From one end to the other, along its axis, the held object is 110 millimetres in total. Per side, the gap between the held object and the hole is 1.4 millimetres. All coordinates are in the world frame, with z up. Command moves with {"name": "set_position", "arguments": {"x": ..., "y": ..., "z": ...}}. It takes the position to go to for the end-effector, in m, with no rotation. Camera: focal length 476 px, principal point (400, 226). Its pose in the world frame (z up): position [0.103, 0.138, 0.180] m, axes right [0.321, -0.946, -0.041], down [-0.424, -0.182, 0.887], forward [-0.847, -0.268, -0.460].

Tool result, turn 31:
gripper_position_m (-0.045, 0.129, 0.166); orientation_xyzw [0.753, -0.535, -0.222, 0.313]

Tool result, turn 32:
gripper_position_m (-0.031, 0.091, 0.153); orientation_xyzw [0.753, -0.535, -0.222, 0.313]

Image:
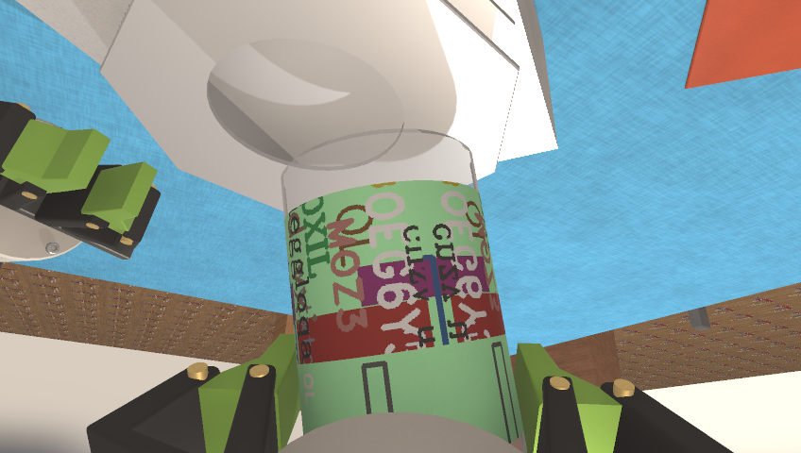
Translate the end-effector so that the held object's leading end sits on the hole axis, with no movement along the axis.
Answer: {"name": "set_position", "arguments": {"x": -0.034, "y": 0.114, "z": 0.153}}
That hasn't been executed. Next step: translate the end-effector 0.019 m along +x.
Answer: {"name": "set_position", "arguments": {"x": -0.012, "y": 0.091, "z": 0.153}}
